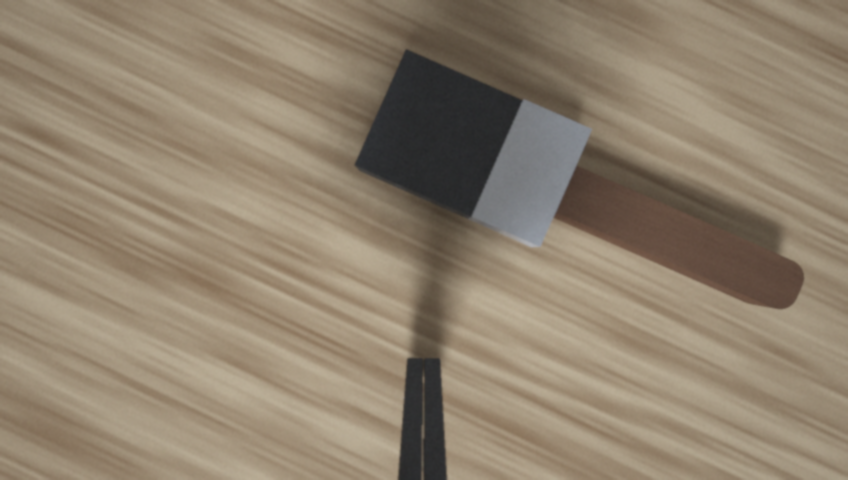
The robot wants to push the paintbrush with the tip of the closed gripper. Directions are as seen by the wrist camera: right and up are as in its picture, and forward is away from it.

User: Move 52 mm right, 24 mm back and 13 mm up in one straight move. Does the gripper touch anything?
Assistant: No.

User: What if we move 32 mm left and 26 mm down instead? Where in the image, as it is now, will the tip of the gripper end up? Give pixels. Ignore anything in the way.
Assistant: (334, 445)

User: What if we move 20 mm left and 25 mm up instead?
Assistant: (367, 304)
